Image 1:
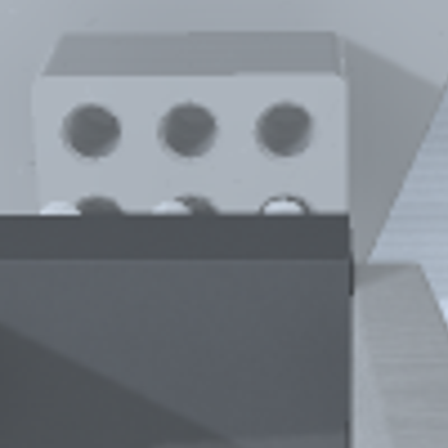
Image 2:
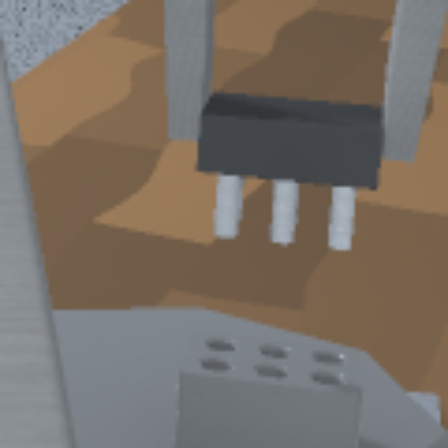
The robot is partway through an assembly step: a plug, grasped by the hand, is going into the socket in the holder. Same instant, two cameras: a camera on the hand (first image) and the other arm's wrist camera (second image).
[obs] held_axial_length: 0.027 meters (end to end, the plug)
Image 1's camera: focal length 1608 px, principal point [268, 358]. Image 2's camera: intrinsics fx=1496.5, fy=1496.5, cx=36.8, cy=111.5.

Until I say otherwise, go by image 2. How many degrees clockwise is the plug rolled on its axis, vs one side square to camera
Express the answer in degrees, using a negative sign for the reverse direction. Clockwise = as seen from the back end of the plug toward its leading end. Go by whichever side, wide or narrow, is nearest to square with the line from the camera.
2
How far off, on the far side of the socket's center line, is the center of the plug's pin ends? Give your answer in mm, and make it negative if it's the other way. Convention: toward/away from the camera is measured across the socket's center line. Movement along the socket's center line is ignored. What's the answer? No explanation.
-0.2
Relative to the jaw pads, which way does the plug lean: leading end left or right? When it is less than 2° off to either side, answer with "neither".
neither
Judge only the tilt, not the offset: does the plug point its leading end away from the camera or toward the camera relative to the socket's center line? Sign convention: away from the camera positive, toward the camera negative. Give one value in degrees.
0
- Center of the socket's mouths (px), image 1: [191, 179]
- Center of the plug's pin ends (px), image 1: [173, 272]
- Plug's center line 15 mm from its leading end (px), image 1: [164, 330]
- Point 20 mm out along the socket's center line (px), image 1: [181, 238]
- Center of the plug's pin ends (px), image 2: [283, 232]
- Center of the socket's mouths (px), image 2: [273, 360]
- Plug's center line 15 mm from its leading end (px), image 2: [289, 165]
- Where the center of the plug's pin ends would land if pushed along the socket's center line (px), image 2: [271, 360]
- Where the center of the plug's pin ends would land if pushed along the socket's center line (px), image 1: [189, 181]
